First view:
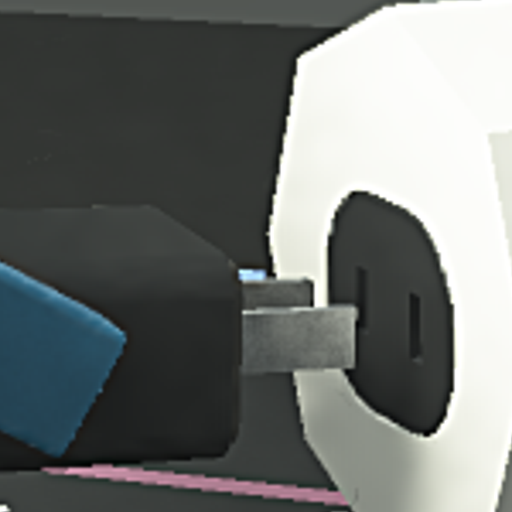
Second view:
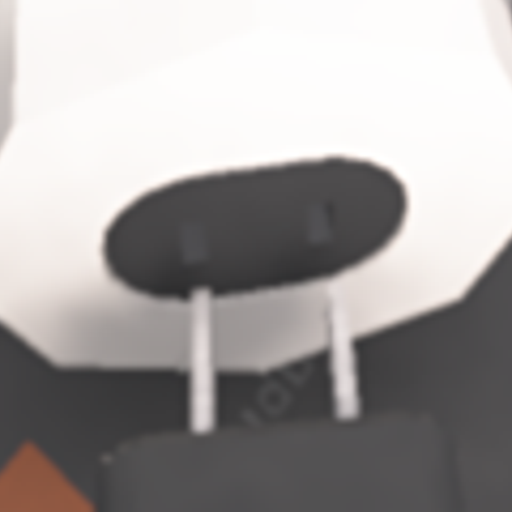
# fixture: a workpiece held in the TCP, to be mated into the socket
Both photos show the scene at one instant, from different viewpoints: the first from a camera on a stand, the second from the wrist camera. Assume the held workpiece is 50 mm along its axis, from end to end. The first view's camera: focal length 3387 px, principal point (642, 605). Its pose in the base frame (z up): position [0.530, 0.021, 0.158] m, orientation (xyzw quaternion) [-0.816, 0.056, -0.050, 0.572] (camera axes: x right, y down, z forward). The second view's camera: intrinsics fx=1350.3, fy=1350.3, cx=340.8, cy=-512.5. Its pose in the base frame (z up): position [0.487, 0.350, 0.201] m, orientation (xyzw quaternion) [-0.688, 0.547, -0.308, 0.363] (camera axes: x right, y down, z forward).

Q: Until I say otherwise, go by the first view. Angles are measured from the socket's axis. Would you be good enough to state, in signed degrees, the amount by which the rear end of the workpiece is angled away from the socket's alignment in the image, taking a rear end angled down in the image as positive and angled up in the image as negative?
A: -4°
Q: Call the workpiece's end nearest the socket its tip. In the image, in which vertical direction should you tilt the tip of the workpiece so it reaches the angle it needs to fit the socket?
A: Up
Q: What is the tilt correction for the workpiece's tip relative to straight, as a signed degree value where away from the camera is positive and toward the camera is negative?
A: +3°
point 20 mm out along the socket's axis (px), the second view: (284, 460)
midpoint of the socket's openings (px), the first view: (388, 313)
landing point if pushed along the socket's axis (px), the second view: (260, 232)
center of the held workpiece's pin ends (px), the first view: (333, 321)
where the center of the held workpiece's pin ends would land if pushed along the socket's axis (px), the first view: (389, 314)
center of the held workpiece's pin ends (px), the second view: (269, 300)
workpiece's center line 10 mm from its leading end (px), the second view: (274, 414)
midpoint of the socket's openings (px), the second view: (257, 232)
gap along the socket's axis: 6.6 mm
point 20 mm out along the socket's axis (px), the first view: (214, 336)
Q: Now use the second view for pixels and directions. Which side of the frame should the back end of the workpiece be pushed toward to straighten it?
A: Right
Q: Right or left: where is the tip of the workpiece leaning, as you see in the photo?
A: right
